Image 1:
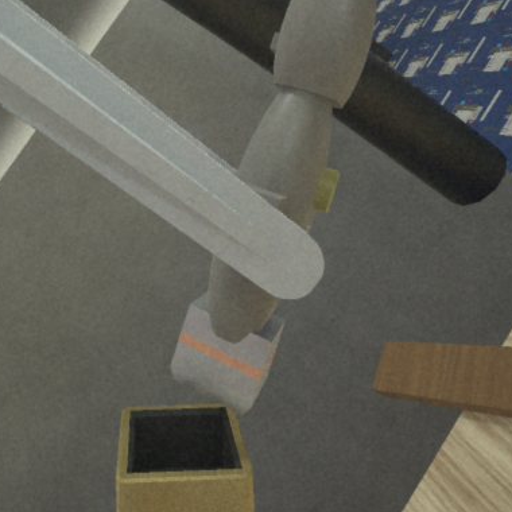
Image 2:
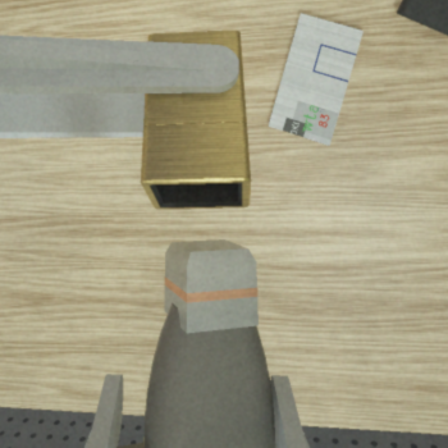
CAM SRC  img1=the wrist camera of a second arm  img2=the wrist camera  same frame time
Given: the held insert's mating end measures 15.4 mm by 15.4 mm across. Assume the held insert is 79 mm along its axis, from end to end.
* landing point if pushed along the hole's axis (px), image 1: (217, 430)
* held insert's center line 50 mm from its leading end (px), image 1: (297, 130)

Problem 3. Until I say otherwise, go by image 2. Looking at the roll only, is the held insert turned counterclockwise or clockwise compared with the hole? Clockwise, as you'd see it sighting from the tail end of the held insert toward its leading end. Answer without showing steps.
clockwise
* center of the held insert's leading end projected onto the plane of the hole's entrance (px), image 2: (207, 204)
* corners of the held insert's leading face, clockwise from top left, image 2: (171, 242), (224, 239), (248, 248), (190, 251)
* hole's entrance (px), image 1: (181, 436)
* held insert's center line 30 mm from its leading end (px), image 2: (210, 408)

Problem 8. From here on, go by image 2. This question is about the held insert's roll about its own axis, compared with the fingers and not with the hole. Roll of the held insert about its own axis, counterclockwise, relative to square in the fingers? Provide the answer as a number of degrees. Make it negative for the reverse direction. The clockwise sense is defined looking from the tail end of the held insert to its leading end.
-20
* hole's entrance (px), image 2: (198, 196)

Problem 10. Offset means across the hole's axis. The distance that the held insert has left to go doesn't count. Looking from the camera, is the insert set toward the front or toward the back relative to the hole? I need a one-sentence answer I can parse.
It is set toward the back.

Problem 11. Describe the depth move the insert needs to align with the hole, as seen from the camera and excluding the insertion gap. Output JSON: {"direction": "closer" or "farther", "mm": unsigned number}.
{"direction": "closer", "mm": 7}
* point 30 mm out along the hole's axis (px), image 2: (200, 364)
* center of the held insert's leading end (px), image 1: (217, 383)

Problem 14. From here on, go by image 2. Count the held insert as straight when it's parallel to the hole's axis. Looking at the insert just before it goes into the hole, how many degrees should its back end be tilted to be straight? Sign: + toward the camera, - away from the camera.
+19°

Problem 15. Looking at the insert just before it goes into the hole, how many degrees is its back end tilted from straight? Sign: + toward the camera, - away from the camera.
-19°
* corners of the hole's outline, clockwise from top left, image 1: (134, 412), (222, 409), (236, 465), (132, 469)
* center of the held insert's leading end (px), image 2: (208, 245)

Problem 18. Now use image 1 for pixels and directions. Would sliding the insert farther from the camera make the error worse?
Yes

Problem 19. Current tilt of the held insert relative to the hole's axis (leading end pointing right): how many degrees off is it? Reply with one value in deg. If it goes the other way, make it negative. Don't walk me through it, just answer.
-19

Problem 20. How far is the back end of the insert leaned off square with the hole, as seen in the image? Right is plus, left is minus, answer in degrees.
19°
